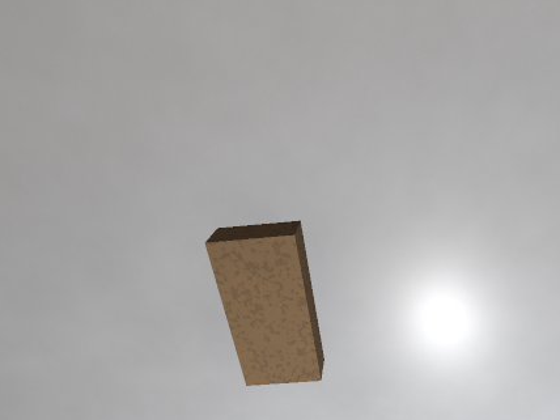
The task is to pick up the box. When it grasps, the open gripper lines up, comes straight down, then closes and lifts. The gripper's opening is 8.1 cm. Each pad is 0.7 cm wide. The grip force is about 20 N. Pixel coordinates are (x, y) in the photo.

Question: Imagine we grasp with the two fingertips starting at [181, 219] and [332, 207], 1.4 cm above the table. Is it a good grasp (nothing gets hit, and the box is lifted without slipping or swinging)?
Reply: No.
